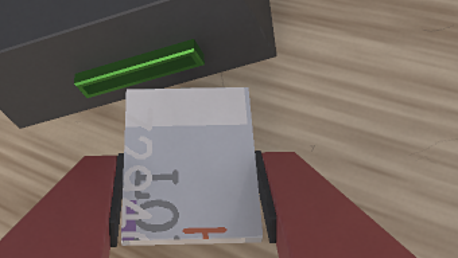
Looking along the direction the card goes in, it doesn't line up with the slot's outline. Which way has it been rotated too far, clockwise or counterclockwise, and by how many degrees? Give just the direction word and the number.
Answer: clockwise 23
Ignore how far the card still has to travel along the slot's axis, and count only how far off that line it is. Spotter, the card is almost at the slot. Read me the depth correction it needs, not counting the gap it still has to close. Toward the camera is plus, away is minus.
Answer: -5.2 mm
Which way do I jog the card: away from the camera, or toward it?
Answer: away
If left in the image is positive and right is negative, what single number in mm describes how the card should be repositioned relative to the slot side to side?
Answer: +9.9 mm
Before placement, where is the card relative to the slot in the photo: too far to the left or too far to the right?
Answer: It's too far to the right.
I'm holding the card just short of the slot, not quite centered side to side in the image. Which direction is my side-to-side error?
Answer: Rightward.
